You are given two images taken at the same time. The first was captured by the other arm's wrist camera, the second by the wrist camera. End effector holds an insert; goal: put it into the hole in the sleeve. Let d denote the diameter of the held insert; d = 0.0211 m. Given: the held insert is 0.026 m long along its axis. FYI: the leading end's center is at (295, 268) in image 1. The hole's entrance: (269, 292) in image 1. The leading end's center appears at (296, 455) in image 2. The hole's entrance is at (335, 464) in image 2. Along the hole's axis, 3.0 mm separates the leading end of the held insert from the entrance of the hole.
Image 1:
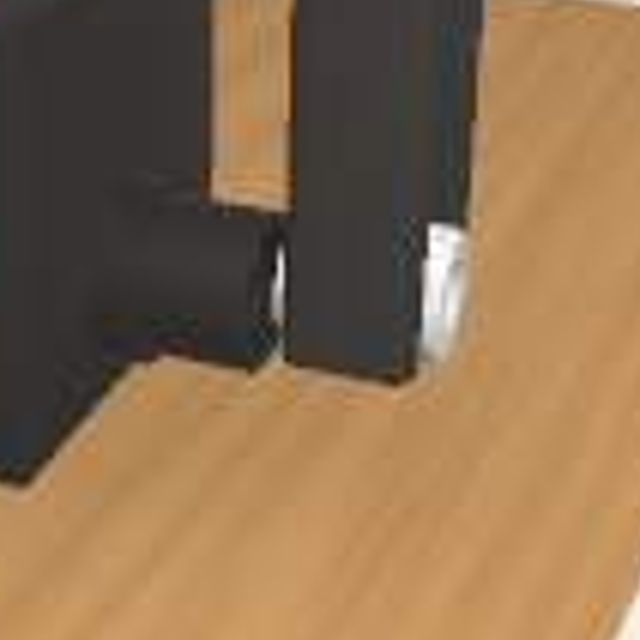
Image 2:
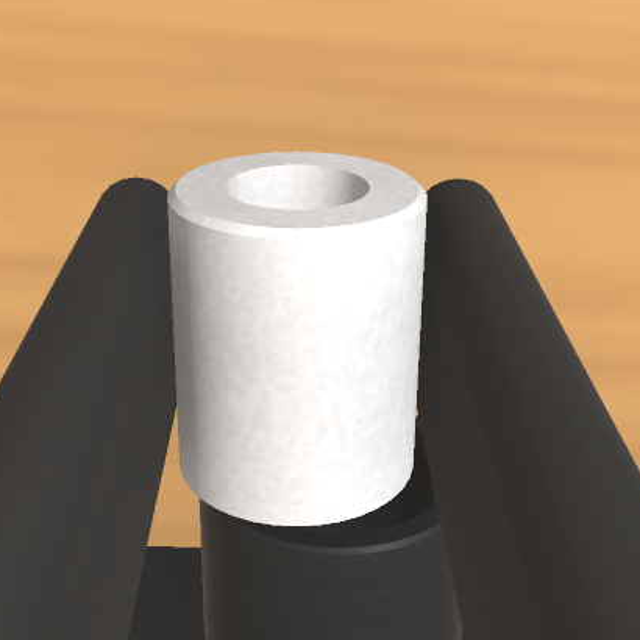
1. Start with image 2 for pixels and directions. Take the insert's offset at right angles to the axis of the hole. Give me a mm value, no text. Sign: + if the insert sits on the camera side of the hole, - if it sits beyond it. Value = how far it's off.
3

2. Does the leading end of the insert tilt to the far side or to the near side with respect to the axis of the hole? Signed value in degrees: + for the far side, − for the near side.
0

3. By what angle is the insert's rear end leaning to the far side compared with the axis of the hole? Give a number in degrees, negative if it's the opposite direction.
0

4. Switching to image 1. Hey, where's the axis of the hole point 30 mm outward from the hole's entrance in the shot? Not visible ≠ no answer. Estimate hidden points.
(454, 326)

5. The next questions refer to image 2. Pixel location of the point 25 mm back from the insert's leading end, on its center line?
(297, 193)

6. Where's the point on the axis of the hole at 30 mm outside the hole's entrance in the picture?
(341, 158)

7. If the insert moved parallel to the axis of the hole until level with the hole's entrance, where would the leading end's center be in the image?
(296, 483)

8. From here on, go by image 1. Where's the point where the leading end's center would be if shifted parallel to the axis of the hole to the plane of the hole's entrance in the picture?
(277, 265)
